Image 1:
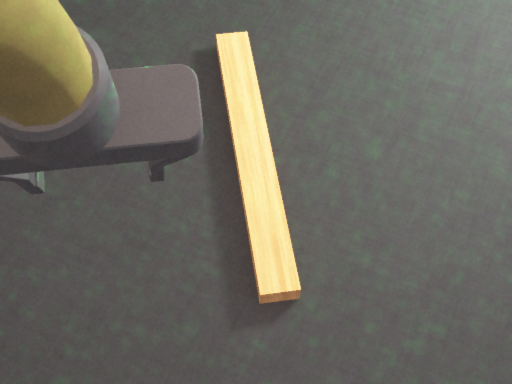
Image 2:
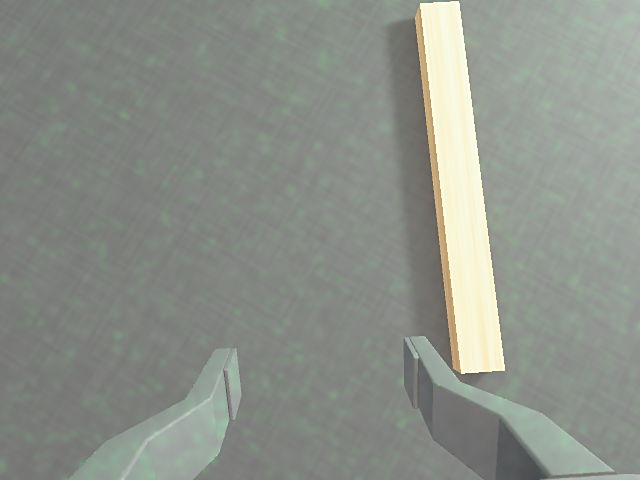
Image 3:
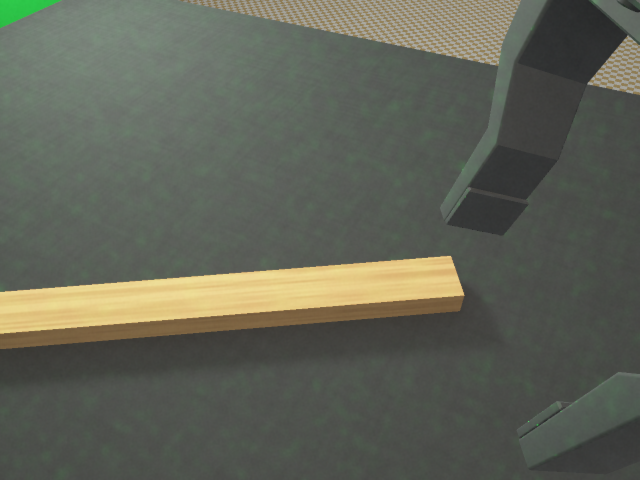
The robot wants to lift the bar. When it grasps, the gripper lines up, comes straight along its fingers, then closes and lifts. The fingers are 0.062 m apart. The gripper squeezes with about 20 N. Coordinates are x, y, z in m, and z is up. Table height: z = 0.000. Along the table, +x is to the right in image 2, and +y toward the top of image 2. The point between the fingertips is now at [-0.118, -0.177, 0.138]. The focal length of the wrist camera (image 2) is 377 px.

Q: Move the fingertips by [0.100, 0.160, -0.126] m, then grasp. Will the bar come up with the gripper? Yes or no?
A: Yes

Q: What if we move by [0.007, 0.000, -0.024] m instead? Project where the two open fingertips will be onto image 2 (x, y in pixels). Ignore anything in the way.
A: [267, 359] and [407, 350]

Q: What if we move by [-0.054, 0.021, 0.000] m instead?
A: [99, 314] and [262, 304]

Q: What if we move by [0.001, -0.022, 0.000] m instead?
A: [241, 434] and [408, 423]

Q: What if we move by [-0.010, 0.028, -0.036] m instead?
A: [235, 294] and [364, 286]
